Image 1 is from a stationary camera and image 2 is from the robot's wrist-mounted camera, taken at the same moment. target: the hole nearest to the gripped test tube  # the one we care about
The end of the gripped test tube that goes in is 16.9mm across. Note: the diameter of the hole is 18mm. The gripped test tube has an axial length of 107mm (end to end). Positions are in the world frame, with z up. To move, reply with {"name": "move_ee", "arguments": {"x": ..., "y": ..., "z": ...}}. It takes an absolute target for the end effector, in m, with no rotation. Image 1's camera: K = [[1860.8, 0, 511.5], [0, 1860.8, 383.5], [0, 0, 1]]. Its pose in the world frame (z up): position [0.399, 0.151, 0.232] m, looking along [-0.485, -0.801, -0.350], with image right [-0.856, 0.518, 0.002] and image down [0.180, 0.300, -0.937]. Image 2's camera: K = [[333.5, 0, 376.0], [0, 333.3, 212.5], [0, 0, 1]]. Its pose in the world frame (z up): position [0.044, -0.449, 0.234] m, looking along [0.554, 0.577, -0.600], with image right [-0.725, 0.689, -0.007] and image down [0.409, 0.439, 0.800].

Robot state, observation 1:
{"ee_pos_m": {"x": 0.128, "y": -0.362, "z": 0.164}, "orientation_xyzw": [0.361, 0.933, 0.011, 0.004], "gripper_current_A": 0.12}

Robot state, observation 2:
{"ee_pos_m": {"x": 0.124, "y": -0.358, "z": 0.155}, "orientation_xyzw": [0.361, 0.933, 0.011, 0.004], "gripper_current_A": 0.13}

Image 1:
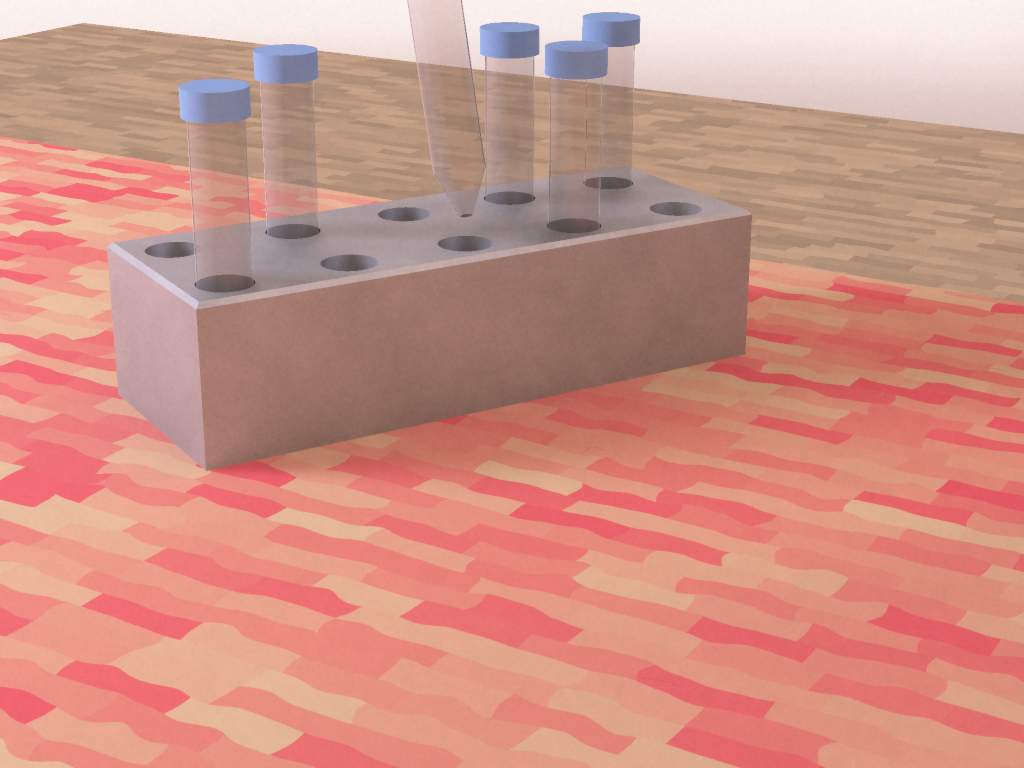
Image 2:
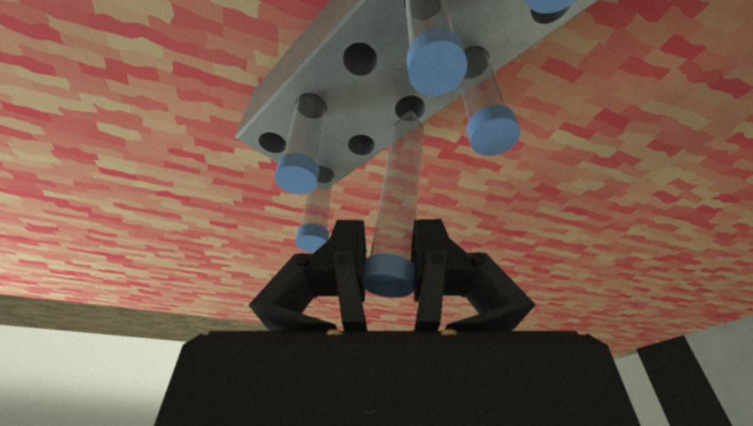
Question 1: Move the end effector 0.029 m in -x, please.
{"name": "move_ee", "arguments": {"x": 0.095, "y": -0.358, "z": 0.155}}

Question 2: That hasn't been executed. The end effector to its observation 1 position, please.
{"name": "move_ee", "arguments": {"x": 0.128, "y": -0.362, "z": 0.164}}

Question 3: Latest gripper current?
0.13 A

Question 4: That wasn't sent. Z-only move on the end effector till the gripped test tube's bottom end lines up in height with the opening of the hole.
{"name": "move_ee", "arguments": {"x": 0.124, "y": -0.358, "z": 0.147}}
